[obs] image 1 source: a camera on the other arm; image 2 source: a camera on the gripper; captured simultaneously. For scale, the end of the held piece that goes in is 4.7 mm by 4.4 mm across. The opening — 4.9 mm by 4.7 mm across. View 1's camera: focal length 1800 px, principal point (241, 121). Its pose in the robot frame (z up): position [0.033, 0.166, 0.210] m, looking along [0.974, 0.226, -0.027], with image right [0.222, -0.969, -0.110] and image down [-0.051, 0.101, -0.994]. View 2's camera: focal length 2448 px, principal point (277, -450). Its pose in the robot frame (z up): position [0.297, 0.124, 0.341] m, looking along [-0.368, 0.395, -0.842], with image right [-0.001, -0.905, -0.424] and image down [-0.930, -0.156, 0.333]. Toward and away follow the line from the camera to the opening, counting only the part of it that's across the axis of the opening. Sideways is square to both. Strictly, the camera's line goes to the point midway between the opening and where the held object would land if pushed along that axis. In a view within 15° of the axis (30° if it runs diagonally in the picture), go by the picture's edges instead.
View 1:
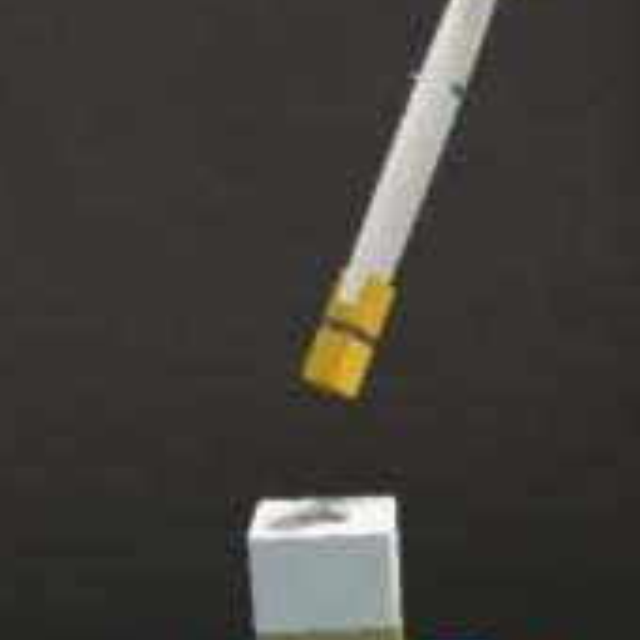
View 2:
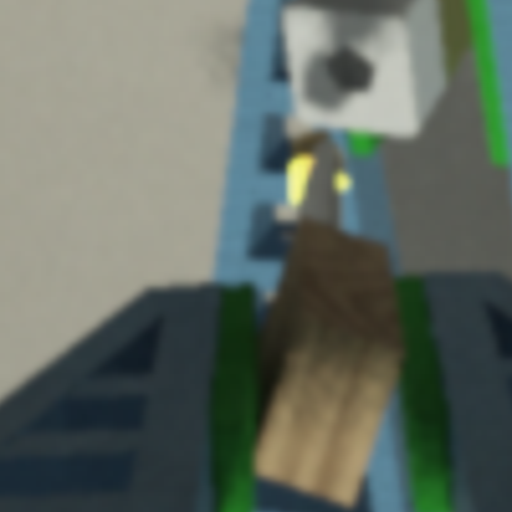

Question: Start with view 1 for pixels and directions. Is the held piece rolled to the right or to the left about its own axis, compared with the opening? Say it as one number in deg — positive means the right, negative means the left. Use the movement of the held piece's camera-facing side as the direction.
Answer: -22

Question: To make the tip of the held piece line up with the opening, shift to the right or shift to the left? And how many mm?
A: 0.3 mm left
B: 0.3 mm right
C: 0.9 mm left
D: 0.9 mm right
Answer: C

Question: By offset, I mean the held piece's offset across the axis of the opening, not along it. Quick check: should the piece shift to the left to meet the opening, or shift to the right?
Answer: It should shift to the left.

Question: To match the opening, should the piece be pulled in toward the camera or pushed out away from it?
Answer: Pushed out

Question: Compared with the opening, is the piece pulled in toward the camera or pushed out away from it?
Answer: Pulled in

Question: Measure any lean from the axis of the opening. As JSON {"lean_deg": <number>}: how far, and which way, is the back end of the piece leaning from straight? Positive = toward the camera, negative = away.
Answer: {"lean_deg": -20}

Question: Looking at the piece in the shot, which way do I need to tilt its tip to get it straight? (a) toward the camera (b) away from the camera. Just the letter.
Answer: b

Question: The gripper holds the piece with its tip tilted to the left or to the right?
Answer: The tip is tilted to the left.

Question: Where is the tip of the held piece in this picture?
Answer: (325, 387)

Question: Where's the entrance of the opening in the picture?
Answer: (323, 516)

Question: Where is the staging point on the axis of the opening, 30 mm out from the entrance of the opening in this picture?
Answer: (298, 152)

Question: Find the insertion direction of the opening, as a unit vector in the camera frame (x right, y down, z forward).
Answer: [0.07, 1.00, 0.03]

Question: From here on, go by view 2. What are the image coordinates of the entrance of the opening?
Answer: (349, 71)

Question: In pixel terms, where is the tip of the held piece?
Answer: (315, 154)

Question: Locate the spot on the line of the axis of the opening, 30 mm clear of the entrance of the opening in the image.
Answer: (208, 274)

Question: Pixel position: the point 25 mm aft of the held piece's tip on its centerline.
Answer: (319, 234)

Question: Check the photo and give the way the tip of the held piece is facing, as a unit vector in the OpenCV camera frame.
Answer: [0.00, 0.01, 1.00]

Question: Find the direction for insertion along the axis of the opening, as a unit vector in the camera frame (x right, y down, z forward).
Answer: [0.39, -0.34, 0.86]

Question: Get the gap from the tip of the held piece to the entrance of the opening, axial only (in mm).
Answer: 10.9

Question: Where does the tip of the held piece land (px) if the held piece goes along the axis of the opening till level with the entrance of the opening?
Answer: (361, 86)

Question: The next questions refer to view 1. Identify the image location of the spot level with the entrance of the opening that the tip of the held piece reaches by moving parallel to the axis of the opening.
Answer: (334, 520)

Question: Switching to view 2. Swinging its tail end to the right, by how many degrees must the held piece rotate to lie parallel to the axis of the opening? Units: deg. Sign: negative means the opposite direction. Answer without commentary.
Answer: -8

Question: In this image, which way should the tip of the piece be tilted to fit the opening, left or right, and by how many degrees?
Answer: Right, 8 degrees
